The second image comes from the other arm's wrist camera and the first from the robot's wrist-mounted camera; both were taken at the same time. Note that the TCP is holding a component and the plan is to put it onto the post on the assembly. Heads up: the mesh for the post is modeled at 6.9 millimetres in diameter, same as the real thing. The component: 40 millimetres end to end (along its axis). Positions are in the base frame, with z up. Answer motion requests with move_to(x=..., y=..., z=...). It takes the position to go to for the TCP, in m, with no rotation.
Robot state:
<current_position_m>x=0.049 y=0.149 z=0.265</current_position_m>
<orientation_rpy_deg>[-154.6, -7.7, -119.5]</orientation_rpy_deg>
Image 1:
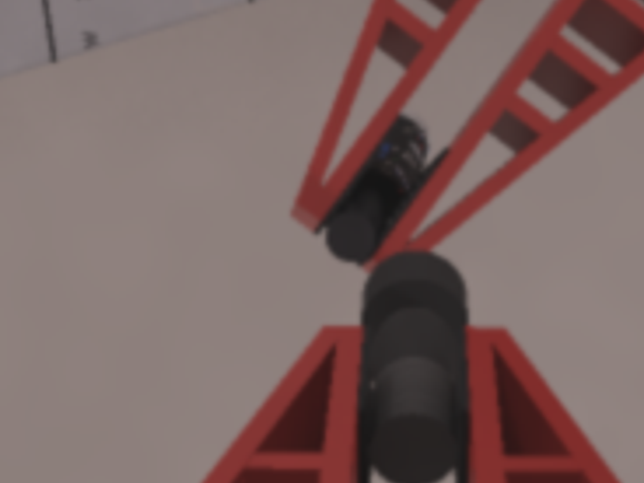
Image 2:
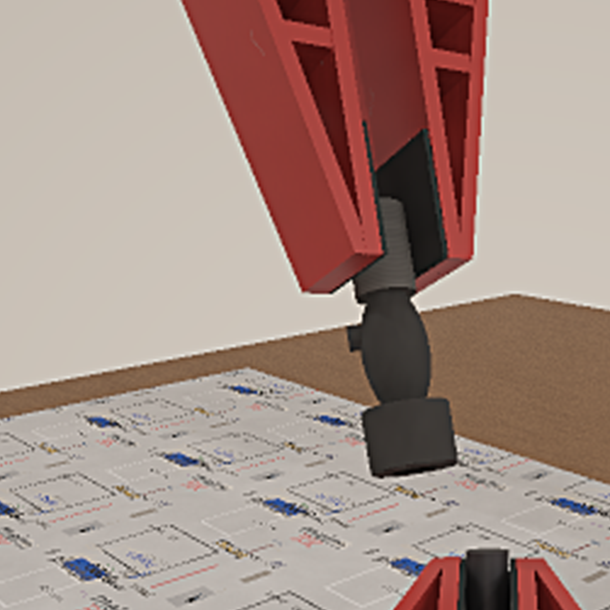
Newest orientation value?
[-154.6, -7.7, -119.5]
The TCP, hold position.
move_to(x=0.049, y=0.149, z=0.265)
